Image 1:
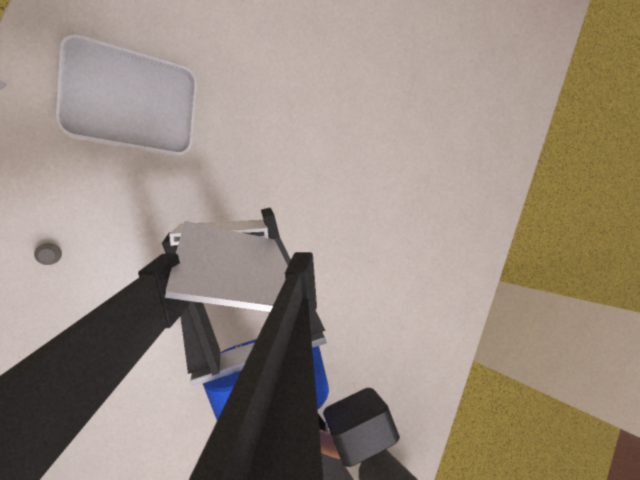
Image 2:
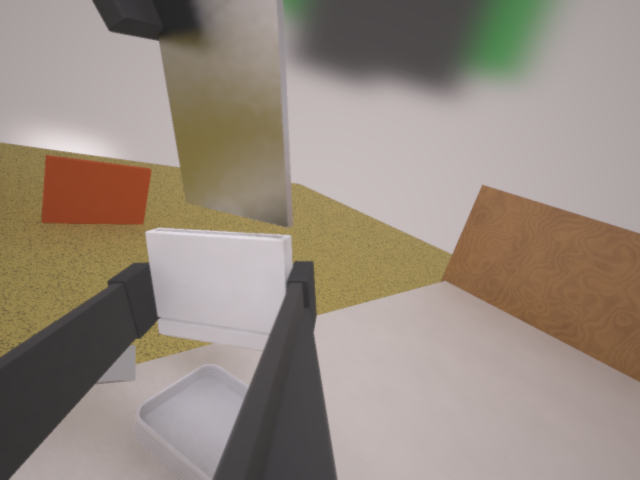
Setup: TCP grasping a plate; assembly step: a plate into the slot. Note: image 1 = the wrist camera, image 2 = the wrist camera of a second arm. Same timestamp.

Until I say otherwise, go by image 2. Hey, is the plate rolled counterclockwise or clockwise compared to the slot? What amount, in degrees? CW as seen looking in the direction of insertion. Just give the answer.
Clockwise, 17 deg
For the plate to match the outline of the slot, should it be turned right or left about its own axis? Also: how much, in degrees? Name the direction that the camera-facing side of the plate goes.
Right, 17 deg
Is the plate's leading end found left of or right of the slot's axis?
Right
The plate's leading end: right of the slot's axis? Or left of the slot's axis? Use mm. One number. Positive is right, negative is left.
+8
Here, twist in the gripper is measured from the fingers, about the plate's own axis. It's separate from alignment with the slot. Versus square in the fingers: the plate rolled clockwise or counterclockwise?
Clockwise
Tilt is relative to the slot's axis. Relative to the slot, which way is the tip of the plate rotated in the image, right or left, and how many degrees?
Right, 2 degrees
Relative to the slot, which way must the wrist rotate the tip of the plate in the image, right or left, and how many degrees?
Left, 2 degrees
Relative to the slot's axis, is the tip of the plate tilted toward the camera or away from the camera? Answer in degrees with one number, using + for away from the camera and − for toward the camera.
+9
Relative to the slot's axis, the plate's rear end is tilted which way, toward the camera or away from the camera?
Toward
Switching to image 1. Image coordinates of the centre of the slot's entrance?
[220, 236]
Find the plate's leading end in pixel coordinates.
[230, 232]
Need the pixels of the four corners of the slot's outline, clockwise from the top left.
[173, 236], [264, 231], [264, 236], [173, 241]
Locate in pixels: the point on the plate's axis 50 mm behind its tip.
[236, 264]
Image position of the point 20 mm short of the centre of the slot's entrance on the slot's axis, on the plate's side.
[218, 242]
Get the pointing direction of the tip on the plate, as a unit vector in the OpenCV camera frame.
[-0.28, -0.32, 0.91]
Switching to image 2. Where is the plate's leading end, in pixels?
[234, 213]
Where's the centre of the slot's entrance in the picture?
[215, 233]
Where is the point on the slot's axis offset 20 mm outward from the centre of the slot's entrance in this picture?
[210, 180]
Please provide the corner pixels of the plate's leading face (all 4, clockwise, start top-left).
[186, 203], [191, 201], [292, 225], [288, 228]
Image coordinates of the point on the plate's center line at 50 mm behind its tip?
[217, 67]
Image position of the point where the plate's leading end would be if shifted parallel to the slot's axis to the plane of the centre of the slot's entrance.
[235, 232]
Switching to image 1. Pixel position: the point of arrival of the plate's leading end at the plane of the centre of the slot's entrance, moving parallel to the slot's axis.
[231, 230]
